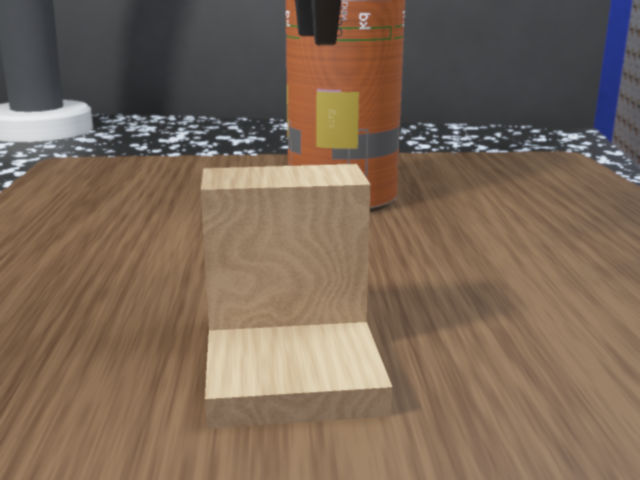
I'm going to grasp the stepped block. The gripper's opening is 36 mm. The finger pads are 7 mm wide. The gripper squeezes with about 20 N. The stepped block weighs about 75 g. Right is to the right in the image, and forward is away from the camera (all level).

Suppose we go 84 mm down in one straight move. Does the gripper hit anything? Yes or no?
Yes
